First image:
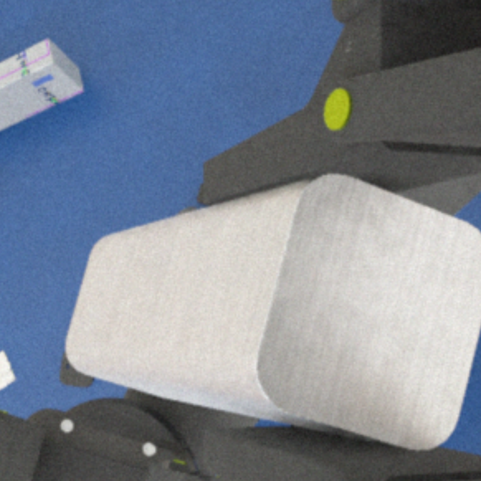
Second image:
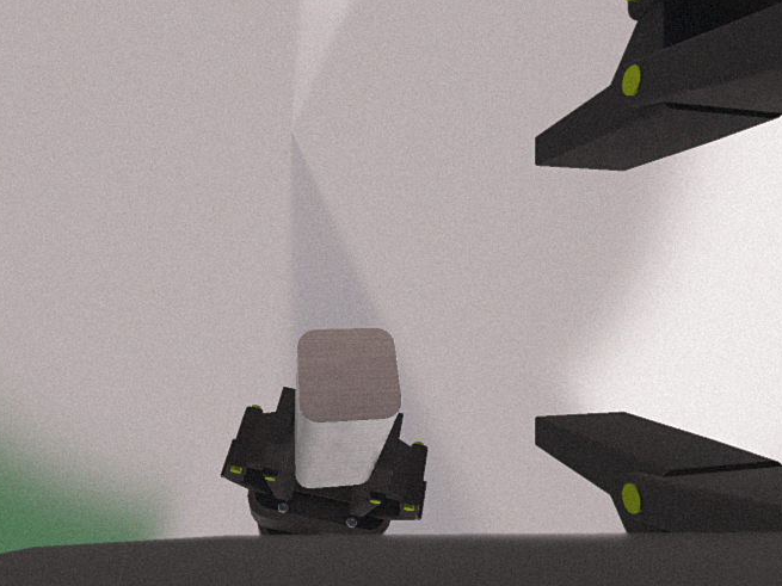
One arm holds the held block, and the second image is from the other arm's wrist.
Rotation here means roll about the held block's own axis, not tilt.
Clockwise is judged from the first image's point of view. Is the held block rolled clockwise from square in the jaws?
yes
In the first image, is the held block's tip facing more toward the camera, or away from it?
away
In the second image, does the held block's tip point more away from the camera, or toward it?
toward
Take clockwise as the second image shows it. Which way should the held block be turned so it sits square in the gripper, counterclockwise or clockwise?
clockwise
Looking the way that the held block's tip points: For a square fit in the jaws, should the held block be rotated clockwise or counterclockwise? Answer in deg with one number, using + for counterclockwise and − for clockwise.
17
